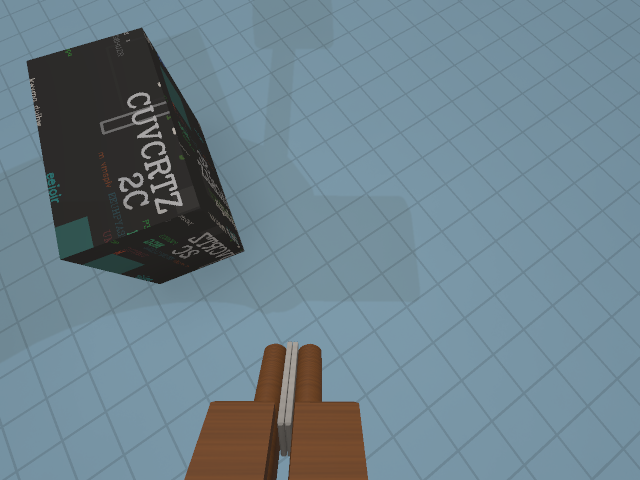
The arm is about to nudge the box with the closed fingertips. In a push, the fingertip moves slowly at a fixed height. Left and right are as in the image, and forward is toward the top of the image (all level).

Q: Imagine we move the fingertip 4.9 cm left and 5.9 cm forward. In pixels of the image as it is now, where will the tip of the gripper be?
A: (191, 220)

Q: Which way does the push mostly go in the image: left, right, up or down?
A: up

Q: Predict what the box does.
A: It slides along with almost no turn.

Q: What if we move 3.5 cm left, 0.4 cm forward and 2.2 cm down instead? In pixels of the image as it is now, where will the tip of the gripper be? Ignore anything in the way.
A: (224, 343)

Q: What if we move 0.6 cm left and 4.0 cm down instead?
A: (288, 348)
